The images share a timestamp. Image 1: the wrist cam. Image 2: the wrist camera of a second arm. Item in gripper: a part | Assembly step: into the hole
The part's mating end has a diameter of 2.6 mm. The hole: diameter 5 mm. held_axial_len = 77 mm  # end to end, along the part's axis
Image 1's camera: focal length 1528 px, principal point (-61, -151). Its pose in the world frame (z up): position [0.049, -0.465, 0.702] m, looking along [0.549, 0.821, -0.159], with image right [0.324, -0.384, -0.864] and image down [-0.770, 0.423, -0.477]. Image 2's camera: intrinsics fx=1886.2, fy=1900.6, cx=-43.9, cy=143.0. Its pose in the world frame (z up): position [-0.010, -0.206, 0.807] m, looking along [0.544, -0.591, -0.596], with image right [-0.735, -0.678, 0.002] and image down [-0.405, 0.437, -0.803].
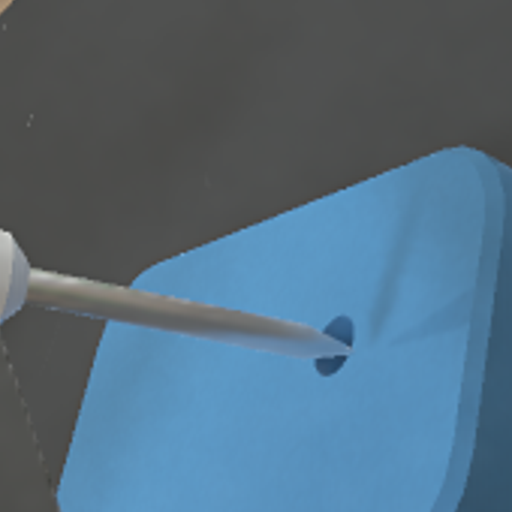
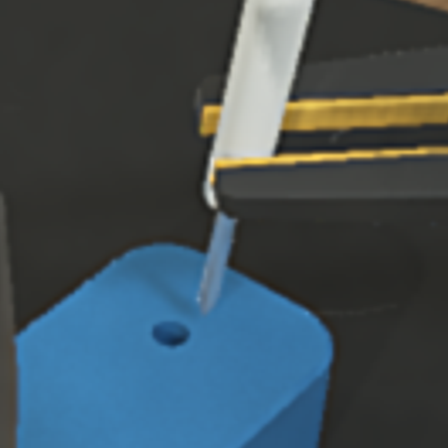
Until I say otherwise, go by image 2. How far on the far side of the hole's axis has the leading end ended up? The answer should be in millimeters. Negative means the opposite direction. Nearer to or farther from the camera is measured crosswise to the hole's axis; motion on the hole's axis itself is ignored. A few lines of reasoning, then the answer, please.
Image 2: leading end at (203, 315), hole at (170, 333)
Image 1: leading end at (352, 351), hole at (334, 345)
Let g be the gap along the axis, d the offset away from image 2's camera, and s the offset to the right in image 2
s ≈ 4.1 mm
In image 2 it looks 2.8 mm out along the axis: 0.74 g + 0.67 d - 0.01 s = 2.8
In image 1 it looks -1.4 mm out along the axis: 0.87 g - 0.27 d - 0.42 s = -1.4
Solving: g = 1.3 mm, d = 2.9 mm
Answer: 2.9

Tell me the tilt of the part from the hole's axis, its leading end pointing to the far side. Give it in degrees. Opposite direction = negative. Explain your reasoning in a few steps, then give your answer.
If it were straight, the part would be seen about 49° from end-on
It's seen about 34° from end-on
Its tail end leans 49 - 34 = 15° to the near side, so its leading end points to the far side
Answer: 15

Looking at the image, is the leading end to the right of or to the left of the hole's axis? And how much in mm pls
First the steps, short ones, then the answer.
Leading end at (203, 315), hole at (170, 333)
Gap along the axis ≈ 1.3 mm
Pushed straight in, it lands at (202, 322)
Its miss has a component of 30.8 px right
Scale that way ≈ 7.58 px/mm
Offset = 30.8 / 7.58 = 4.1 mm
Answer: right, 4.1 mm

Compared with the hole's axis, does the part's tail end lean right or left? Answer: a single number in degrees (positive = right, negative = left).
4
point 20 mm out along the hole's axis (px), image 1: (118, 233)
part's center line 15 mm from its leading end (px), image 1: (162, 313)
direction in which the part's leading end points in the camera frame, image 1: [0.97, 0.23, 0.12]
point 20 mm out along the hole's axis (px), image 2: (181, 215)
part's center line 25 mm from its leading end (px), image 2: (230, 204)
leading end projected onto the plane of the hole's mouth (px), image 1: (366, 358)
